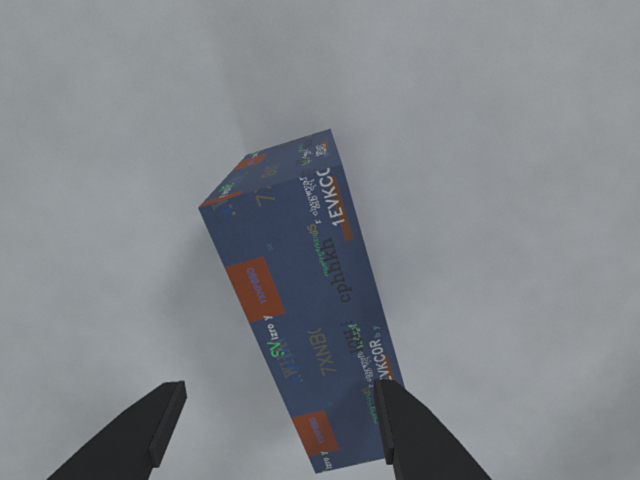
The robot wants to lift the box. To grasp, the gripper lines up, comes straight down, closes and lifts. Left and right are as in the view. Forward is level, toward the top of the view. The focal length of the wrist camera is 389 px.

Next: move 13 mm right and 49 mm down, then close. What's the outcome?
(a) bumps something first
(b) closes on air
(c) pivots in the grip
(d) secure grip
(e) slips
d

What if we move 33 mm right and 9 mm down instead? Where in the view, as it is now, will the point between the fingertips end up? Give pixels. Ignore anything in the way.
(395, 363)

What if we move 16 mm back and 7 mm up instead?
(280, 453)
